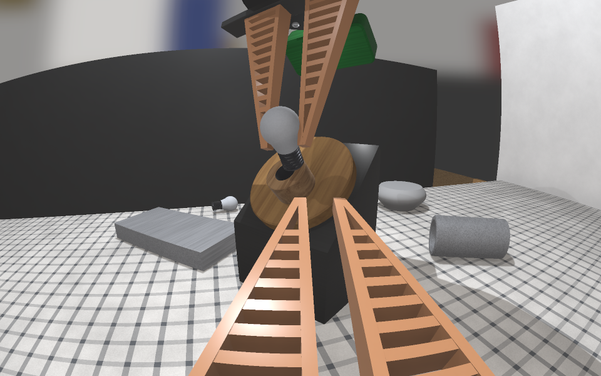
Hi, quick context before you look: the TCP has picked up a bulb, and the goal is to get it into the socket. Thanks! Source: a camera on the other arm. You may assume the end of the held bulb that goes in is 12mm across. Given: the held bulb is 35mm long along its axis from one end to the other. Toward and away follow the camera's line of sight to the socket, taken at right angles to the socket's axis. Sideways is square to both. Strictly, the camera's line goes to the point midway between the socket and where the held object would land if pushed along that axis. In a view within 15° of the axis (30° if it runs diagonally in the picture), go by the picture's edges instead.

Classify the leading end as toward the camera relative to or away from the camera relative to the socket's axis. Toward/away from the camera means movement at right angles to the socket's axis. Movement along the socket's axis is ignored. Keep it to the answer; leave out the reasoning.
Toward
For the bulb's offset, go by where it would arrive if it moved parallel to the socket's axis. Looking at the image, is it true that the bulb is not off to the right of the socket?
No
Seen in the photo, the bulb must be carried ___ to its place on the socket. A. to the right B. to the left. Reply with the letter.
B
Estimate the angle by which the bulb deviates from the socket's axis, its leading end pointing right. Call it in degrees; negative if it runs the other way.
-11.4
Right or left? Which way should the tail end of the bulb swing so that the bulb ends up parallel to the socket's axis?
Left
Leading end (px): [293, 164]
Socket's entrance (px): [285, 171]
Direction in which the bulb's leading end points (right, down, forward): [0.24, 0.69, 0.69]
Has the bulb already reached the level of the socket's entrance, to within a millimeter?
No
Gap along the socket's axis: 6 mm
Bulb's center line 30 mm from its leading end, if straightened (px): [265, 123]
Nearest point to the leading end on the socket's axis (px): [279, 164]
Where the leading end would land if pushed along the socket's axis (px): [298, 171]
